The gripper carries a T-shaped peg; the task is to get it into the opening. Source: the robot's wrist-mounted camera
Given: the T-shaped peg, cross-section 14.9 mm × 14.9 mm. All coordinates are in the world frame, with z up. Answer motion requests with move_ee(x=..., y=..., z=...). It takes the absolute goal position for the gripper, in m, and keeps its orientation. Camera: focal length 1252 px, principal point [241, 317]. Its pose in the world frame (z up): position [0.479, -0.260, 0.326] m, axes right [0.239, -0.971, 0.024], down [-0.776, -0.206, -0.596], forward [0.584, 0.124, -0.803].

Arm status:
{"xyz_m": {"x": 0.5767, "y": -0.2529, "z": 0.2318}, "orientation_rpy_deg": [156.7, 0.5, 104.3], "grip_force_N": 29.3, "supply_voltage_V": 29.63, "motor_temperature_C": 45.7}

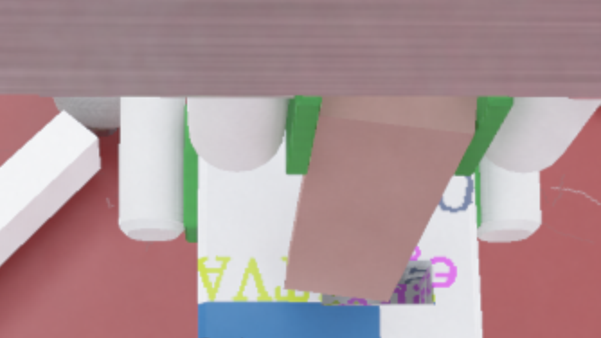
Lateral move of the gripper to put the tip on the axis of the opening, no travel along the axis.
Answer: move_ee(x=0.5779, y=-0.2580, z=0.2318)
